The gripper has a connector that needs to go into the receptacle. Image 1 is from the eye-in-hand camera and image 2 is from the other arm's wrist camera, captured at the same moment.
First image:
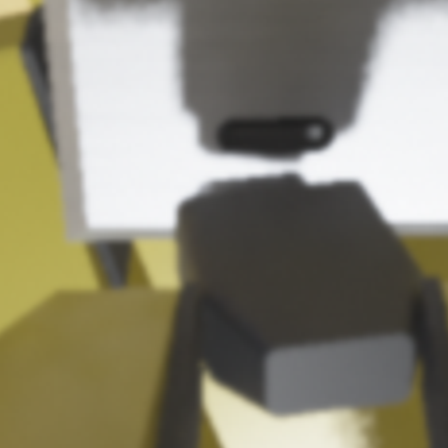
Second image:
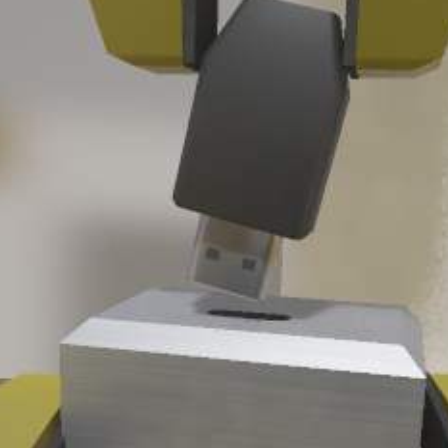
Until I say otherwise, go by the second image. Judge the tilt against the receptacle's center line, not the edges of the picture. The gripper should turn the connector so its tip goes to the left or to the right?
So the tip goes to the right.

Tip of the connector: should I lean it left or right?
Right.

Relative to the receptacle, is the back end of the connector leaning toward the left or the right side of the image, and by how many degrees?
Toward the right side, 12 degrees

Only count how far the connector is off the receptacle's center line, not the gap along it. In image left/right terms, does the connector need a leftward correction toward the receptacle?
No

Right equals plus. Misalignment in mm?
-2.3 mm

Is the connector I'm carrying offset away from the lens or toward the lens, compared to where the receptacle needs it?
It's offset toward the lens.

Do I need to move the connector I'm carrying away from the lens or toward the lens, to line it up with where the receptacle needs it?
I need to move it away from the lens.

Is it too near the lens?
Yes

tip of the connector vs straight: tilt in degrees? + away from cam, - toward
+3°
